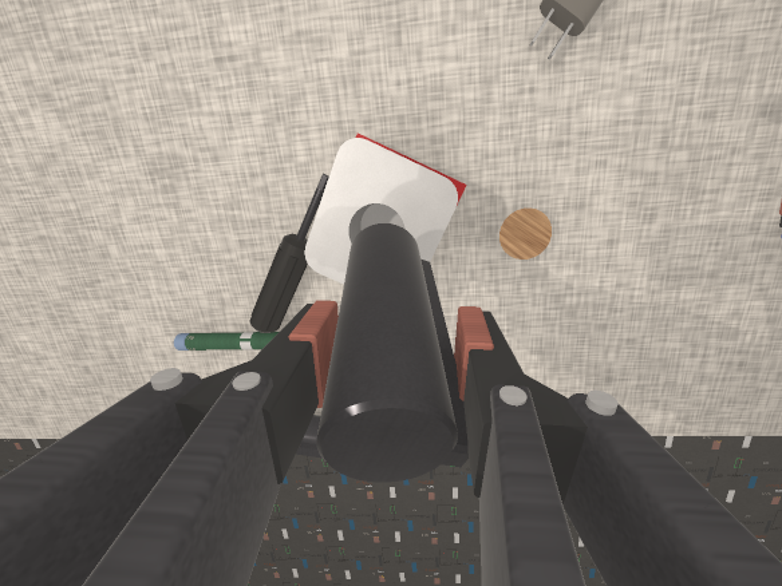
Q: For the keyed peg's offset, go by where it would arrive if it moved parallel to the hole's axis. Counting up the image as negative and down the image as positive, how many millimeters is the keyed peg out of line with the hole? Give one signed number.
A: +5.0 mm
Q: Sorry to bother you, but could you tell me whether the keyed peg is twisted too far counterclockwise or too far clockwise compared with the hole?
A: Counterclockwise
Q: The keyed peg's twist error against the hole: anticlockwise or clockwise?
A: The twist error is anticlockwise.
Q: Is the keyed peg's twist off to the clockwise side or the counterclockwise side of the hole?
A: counterclockwise
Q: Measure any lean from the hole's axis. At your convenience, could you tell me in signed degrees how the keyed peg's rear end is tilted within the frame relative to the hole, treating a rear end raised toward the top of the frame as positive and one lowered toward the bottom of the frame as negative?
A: -16°
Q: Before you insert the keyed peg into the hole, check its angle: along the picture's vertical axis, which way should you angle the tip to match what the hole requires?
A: Down
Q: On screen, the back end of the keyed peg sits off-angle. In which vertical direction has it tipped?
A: Down
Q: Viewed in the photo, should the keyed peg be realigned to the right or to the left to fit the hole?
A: Left
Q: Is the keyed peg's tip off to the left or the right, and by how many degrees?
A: The left, 8°
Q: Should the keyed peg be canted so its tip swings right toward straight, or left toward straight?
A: Right
